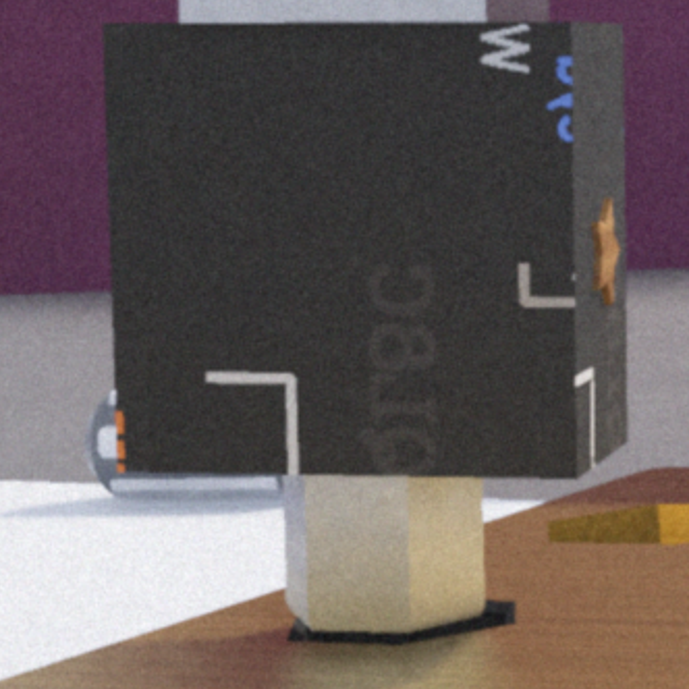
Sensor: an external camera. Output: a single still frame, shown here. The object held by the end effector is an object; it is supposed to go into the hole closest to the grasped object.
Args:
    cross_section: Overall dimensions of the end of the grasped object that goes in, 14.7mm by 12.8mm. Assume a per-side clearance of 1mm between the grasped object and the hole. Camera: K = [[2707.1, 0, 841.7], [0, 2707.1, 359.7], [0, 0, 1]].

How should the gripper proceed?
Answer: Swing the object's top 3° left, pivoting on its tip. Twist it 16° clockwise, as seen from its top. Move the object 1.3 mm right and 2.4 mm away from the camera. Then slide it straight in.
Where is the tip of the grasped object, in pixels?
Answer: [385, 613]
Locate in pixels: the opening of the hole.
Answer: [403, 620]
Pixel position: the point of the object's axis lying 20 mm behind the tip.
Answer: [379, 338]
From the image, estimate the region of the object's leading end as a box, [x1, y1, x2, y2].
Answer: [293, 596, 476, 632]
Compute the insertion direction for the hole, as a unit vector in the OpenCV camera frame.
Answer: [0.05, 0.99, 0.10]
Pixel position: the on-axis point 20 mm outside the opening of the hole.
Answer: [384, 349]
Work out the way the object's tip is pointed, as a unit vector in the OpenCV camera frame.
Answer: [0.00, 0.99, 0.11]
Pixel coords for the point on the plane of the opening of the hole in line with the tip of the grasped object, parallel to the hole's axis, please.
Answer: [386, 628]
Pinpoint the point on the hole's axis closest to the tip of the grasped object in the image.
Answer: [402, 606]
